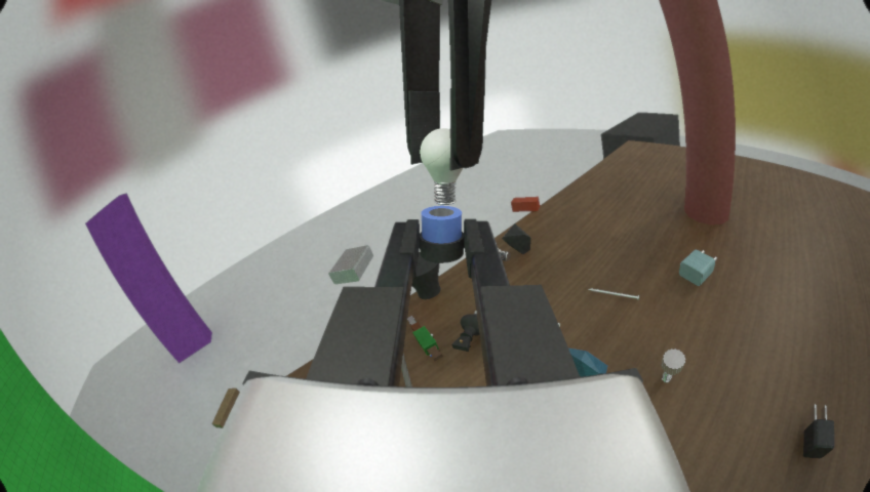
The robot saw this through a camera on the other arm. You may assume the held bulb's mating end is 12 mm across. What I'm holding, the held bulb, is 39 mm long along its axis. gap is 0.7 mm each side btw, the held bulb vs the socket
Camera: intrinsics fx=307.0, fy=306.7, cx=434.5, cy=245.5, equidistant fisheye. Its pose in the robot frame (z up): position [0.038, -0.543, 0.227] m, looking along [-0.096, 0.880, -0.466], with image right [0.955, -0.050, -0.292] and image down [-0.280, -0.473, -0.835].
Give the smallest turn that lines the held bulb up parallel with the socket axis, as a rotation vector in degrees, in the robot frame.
[0, 0, 0]

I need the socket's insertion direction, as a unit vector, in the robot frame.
[-0.28, -0.04, -0.96]

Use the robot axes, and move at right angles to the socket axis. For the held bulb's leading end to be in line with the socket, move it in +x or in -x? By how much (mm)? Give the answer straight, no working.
-x, 2.1 mm

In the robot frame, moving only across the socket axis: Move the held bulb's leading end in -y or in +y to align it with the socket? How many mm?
-y, 2.8 mm
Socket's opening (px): (441, 212)
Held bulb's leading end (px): (445, 201)
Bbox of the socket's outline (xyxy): [428, 208, 454, 216]
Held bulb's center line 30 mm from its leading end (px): (444, 145)
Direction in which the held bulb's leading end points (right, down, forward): [0.02, 0.90, 0.44]
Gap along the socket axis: 4.9 mm
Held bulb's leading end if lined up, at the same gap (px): (441, 203)
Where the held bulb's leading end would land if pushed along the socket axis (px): (445, 210)
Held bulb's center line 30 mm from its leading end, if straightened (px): (444, 145)
